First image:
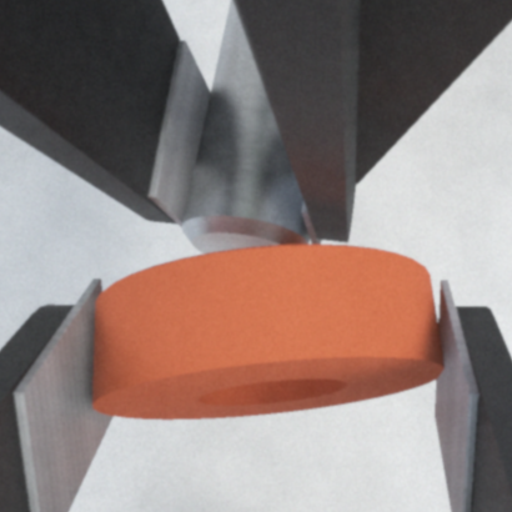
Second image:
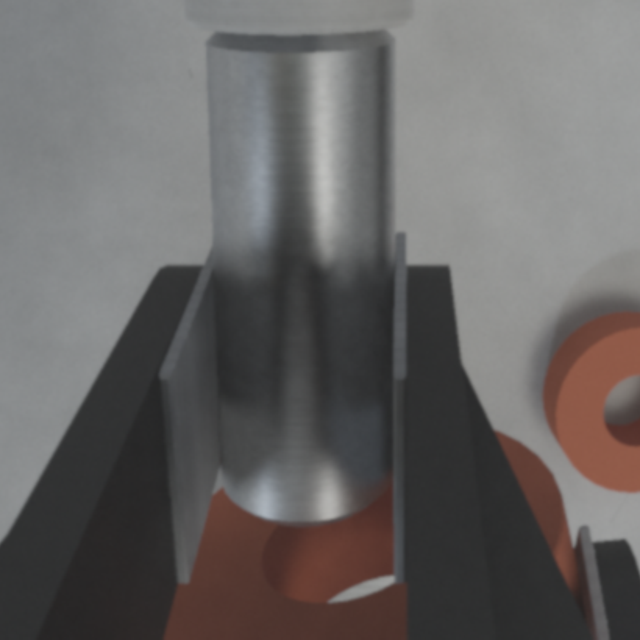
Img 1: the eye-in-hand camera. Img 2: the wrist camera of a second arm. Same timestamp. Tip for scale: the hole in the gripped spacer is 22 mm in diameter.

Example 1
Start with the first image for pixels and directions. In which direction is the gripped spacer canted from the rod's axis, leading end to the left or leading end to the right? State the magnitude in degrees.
13 deg left
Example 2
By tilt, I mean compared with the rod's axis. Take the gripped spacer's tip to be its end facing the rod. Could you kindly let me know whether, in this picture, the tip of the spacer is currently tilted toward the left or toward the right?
The tip is tilted toward the left.
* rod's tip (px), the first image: (243, 250)
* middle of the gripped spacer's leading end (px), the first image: (267, 297)
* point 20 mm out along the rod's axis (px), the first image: (220, 380)
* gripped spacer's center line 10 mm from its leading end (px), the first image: (272, 362)
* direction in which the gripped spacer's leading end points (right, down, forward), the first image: [-0.11, -0.90, 0.42]
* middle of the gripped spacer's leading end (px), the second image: (352, 534)
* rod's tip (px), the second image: (309, 483)
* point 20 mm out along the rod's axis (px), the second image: (312, 634)
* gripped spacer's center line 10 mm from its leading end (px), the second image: (371, 608)
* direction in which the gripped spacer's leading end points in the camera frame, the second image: [-0.22, -0.96, -0.17]
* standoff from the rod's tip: 6.9 mm
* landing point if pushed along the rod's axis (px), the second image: (351, 482)
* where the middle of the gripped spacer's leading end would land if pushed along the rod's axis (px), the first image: (274, 254)
